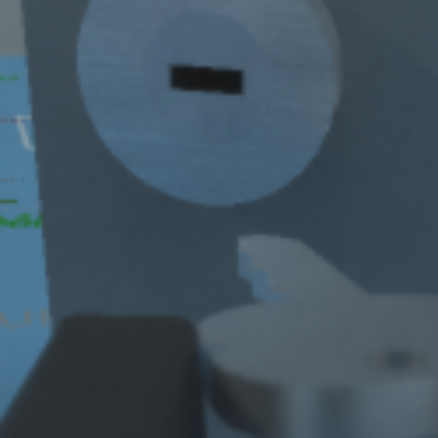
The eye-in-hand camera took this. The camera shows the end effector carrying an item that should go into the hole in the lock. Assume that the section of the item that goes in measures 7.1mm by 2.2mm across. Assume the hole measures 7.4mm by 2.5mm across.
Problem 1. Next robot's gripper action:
Swing the item's rear end 20° to the left and 6° toward the bottom of the picture, pivoting on its tip. Turn it 3° clockwise, as seen from its rear end. Shift the item 7.1 mm to the left and 10.1 mm toward the top of the picture. Then guide it straight in.
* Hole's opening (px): [207, 79]
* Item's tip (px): [251, 248]
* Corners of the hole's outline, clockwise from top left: [169, 63], [243, 70], [243, 95], [170, 89]
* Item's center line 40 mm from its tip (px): [387, 377]
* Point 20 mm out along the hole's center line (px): [164, 123]
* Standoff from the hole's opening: 23.4 mm
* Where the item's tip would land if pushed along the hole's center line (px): [284, 177]
